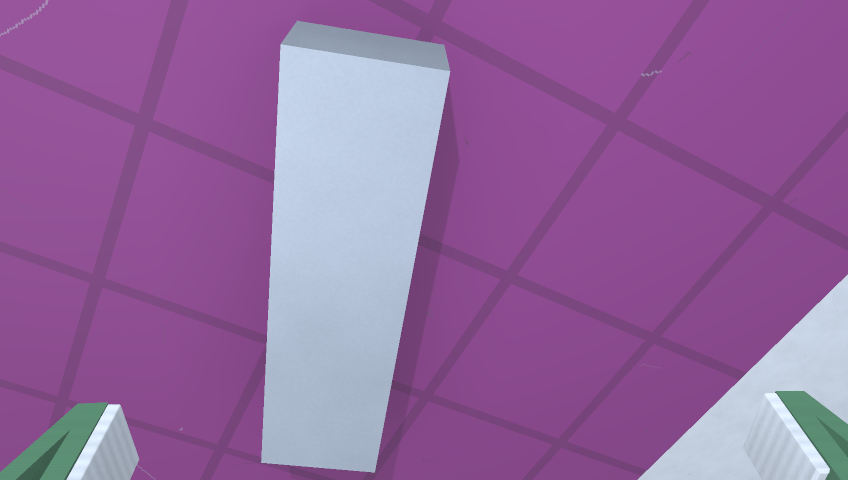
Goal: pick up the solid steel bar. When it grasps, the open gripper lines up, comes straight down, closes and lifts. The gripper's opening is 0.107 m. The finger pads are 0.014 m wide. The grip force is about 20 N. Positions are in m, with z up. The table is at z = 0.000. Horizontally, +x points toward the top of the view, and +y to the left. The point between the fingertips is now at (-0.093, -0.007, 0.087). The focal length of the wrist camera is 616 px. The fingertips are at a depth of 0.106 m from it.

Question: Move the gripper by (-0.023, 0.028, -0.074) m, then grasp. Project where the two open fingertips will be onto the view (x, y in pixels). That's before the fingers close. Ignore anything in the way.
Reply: (150, 289) and (515, 285)

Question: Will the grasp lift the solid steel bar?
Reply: Yes

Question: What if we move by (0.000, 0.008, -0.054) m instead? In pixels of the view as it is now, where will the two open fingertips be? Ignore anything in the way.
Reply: (181, 260) and (616, 255)

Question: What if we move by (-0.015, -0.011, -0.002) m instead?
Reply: (216, 476) and (782, 465)

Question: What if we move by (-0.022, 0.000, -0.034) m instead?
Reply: (209, 381) and (658, 374)

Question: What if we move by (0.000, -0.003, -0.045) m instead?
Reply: (217, 280) and (673, 275)

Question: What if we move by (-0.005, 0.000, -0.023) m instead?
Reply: (179, 360) and (692, 352)
